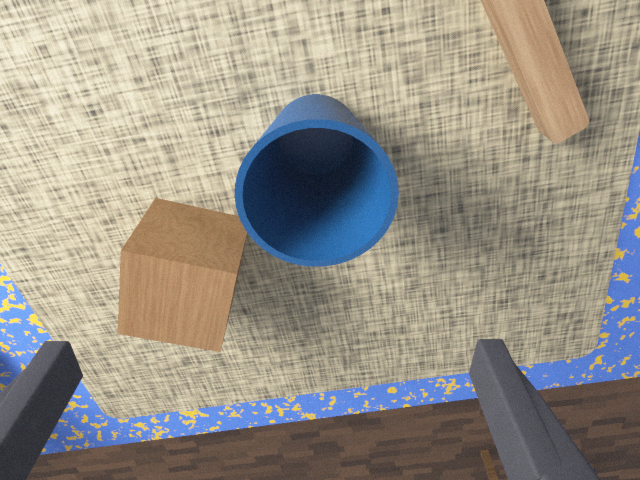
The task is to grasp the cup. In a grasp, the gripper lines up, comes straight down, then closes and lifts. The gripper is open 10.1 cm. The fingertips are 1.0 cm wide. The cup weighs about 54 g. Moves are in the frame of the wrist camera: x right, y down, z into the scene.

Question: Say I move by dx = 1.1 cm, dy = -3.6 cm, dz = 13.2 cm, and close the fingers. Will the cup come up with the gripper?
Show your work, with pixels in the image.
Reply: Open fingertips: [227, 228] and [411, 228]
Their height above the table: 4.6 cm
Way in: clear.
The fingers overlap it by 3.5 cm from their tips.
They meet a corner or a slope.
That's too steep for friction to hold.
Answer: No

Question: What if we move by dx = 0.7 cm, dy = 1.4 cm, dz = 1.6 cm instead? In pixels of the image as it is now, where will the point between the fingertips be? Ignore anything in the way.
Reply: [303, 390]

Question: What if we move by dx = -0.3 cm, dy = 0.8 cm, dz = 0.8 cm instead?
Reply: [268, 379]

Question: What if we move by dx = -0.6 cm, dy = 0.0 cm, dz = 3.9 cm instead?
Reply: [269, 327]

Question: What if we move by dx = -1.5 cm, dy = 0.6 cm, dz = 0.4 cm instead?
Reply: [221, 378]

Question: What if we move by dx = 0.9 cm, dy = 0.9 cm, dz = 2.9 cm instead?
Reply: [312, 362]

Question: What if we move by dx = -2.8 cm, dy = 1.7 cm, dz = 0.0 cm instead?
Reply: [168, 425]

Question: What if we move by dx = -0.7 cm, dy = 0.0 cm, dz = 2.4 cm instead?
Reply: [262, 337]

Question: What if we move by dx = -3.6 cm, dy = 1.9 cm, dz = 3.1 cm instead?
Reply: [173, 392]
